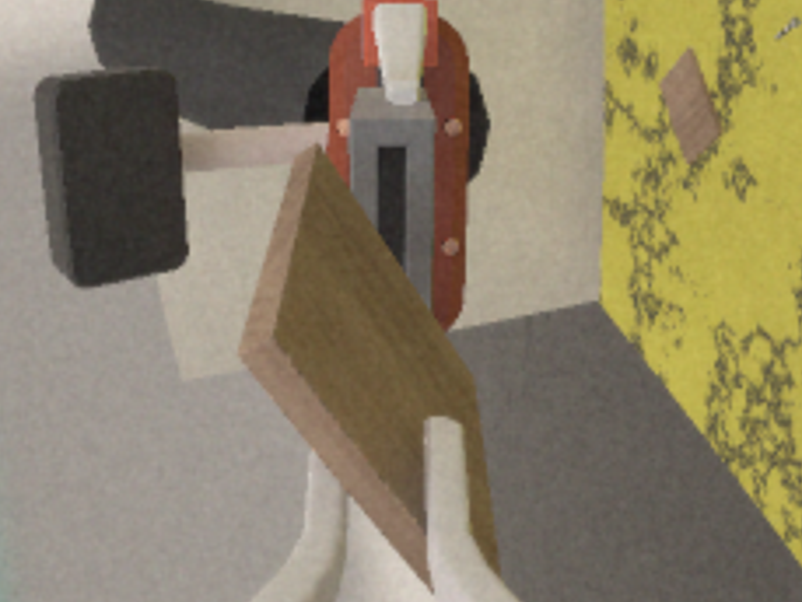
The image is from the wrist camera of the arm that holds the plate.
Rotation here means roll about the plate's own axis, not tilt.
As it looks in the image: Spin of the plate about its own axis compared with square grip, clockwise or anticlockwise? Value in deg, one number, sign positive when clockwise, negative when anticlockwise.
-31
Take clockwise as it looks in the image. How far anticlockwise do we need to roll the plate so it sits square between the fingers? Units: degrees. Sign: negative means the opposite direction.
-31
